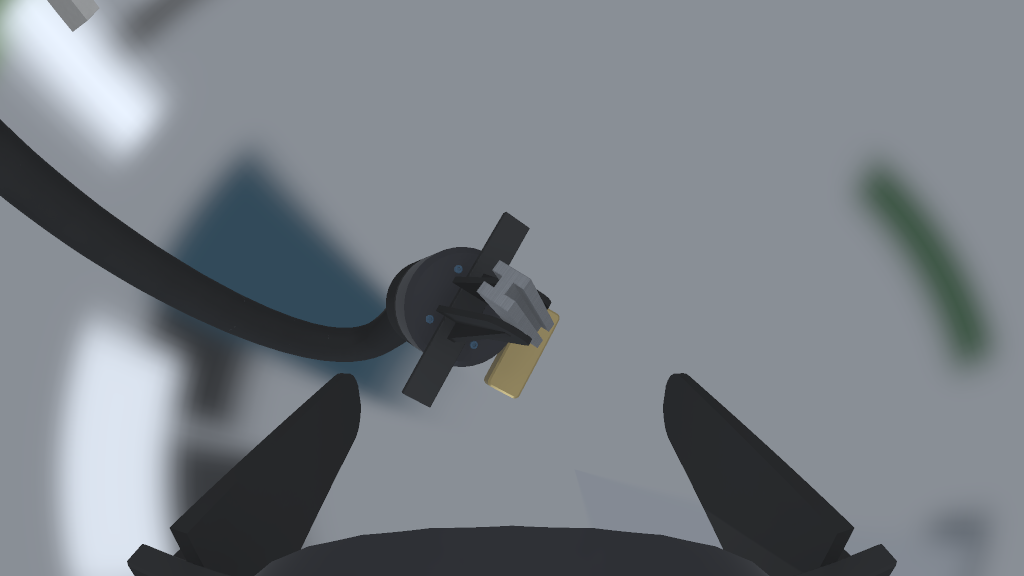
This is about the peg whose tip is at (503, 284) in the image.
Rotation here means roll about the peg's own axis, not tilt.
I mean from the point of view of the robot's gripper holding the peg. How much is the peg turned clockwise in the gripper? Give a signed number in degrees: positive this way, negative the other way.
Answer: -8
